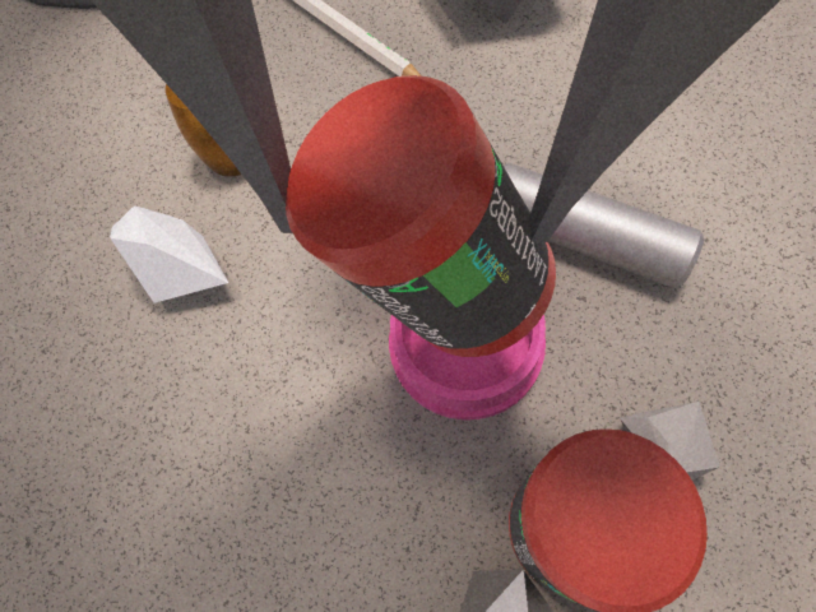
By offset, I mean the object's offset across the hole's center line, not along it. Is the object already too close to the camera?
Yes
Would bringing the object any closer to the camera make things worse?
Yes
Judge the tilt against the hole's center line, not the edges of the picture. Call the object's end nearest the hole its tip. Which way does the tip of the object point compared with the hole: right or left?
Right
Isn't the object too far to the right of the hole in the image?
Yes
